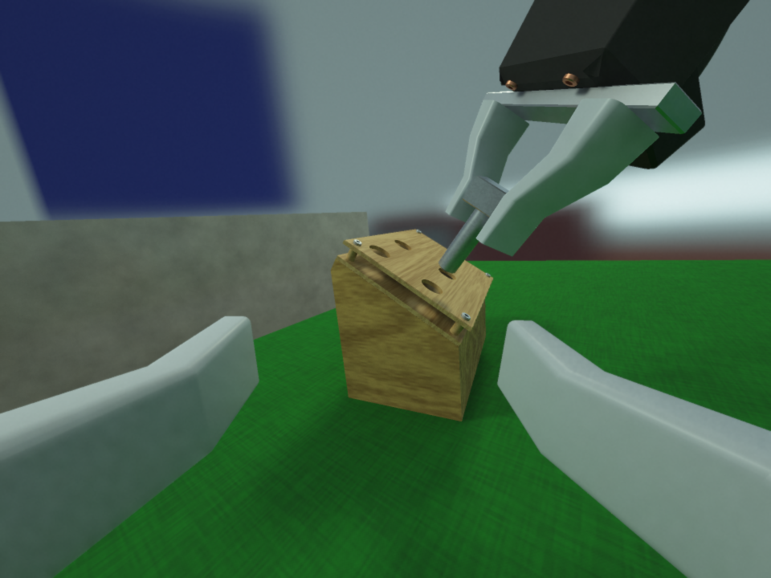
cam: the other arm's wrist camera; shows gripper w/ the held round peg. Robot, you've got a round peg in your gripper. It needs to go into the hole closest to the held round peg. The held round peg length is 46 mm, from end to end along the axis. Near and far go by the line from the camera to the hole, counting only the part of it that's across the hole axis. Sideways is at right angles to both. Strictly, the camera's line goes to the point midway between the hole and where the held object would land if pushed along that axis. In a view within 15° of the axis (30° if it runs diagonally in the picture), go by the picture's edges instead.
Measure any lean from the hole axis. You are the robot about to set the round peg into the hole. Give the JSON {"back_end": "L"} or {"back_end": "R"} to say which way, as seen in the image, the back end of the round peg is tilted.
{"back_end": "R"}
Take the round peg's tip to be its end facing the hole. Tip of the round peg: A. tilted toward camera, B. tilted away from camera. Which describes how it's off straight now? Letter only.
B
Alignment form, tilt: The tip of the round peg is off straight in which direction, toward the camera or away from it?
The tip is off straight by 6° away from the camera.
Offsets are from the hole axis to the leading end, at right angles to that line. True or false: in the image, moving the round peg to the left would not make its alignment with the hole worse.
True
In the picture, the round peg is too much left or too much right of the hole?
Too much right
